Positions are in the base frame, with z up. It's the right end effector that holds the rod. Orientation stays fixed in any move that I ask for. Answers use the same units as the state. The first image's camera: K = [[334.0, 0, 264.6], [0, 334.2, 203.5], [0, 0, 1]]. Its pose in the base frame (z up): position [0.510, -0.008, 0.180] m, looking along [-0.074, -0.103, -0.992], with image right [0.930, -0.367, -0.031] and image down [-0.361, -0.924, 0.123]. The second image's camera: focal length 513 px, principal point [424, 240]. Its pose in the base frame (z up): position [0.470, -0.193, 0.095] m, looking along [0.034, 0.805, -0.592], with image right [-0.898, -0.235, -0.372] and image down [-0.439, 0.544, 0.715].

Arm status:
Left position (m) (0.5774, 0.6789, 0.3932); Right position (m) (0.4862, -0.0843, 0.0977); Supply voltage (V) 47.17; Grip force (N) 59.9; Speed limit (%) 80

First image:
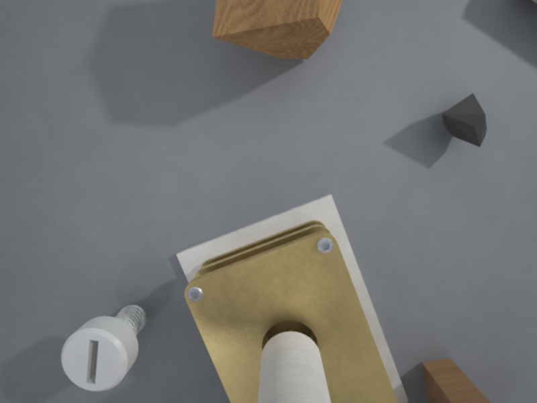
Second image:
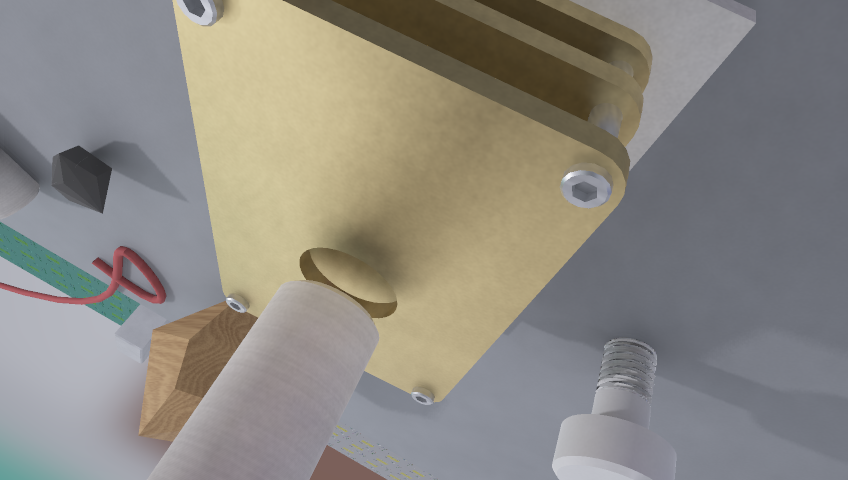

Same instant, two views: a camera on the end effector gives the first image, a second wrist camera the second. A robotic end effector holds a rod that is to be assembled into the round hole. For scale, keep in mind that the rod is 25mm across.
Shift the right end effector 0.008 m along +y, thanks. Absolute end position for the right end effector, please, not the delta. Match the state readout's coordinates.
(0.4862, -0.0763, 0.0977)
